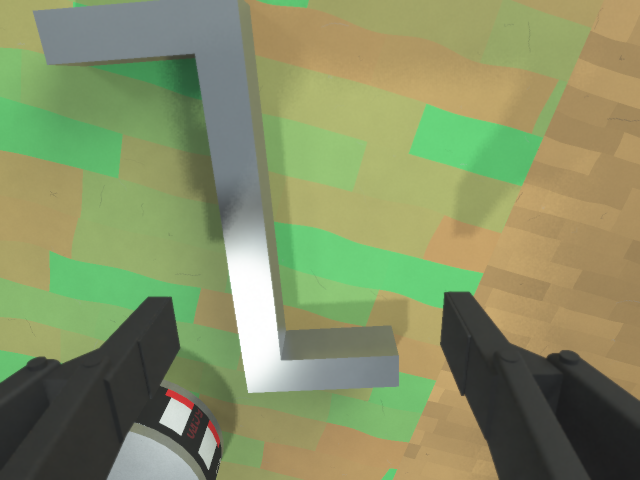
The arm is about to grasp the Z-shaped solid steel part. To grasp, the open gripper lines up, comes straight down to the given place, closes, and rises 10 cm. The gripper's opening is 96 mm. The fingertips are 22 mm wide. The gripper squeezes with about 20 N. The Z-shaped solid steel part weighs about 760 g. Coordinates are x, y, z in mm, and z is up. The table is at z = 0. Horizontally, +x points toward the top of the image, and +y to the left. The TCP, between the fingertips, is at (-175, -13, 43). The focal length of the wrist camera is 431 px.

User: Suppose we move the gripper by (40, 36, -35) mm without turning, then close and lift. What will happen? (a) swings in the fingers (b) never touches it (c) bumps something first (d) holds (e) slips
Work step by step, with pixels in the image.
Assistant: Open fingertips: (105, 190) and (339, 185)
Their height above the table: 7 mm
Way in: clear.
The fingers overlap it by 17 mm from their tips.
Width at the pads: 17 mm
Once gripped, the pads press on it head-on.
Weight: about 760 g
Center of mass: (248, 217), 11 mm horizontally from the middle of where it's gripped
The pads can hold that.
Answer: d
